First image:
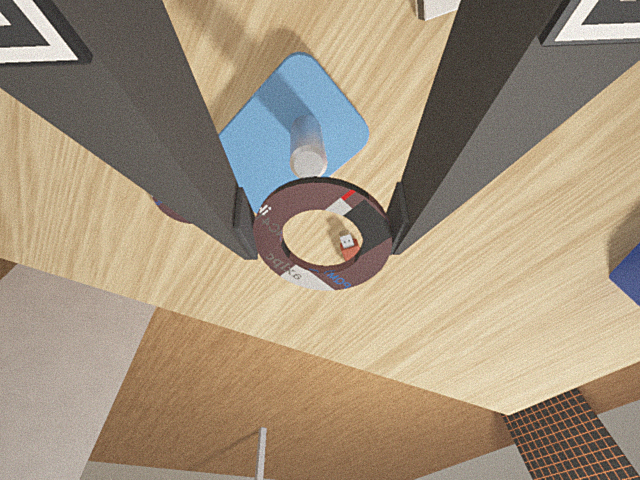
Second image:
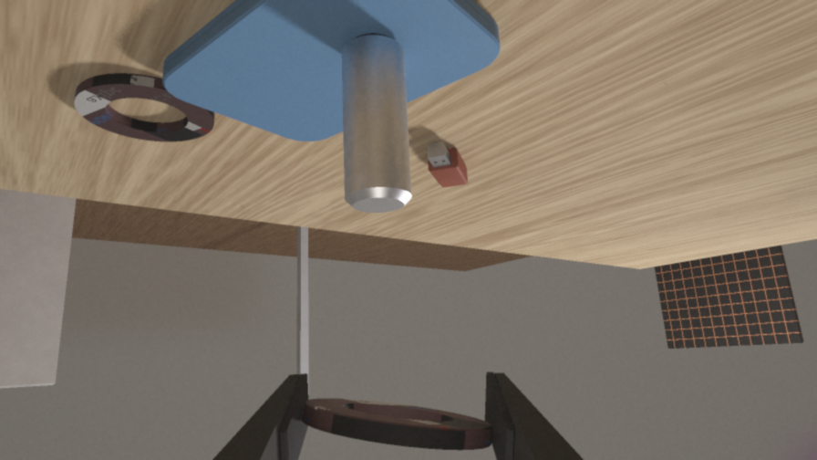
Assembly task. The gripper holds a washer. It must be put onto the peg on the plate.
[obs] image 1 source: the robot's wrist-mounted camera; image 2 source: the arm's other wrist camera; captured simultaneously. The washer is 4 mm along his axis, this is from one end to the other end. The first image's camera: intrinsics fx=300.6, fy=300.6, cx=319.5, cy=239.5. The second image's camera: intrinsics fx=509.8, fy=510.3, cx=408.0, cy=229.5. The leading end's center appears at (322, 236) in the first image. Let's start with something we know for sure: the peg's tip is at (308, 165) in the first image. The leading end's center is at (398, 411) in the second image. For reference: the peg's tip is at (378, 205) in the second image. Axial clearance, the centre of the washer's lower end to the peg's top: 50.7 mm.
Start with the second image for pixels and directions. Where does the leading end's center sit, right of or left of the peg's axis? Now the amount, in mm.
2.9 mm right

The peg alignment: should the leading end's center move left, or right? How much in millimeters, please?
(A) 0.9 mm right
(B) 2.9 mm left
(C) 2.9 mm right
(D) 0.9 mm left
B

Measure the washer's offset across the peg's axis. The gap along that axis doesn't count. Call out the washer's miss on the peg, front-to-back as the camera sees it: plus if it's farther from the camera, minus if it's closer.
+1.0 mm

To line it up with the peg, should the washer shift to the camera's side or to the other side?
the camera's side

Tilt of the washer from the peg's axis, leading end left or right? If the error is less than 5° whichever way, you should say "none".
Right
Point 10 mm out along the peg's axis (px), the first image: (309, 175)
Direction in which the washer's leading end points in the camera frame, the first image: [0.11, -0.64, 0.76]
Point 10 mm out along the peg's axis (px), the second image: (380, 243)
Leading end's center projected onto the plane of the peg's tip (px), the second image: (389, 206)
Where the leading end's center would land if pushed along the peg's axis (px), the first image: (315, 167)

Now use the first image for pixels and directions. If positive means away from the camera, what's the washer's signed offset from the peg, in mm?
+1.1 mm

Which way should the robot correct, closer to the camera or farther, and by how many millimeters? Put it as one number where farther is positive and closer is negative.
-1.1 mm

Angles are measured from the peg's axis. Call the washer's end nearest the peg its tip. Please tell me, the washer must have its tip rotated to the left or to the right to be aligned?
To the left.
